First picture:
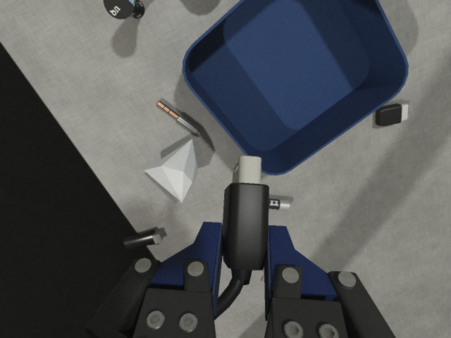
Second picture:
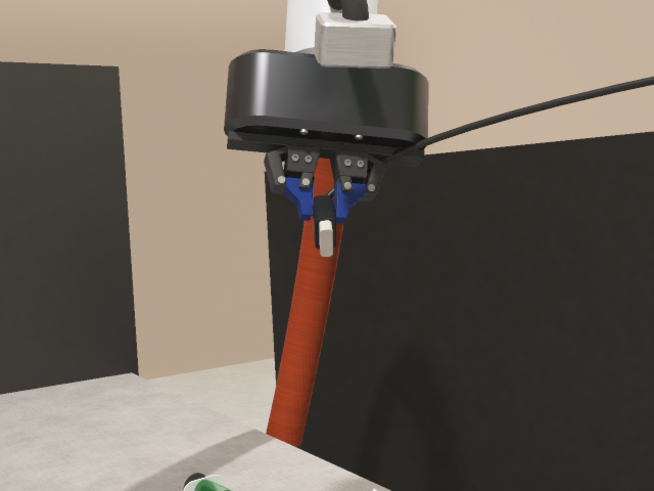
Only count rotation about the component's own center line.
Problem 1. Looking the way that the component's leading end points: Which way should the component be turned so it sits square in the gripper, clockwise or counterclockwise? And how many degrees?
9 degrees counterclockwise
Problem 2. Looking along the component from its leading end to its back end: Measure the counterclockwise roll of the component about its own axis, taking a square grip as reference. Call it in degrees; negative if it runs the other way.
9
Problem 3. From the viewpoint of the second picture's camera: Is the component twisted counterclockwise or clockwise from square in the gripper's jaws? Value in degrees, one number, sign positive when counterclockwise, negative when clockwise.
9
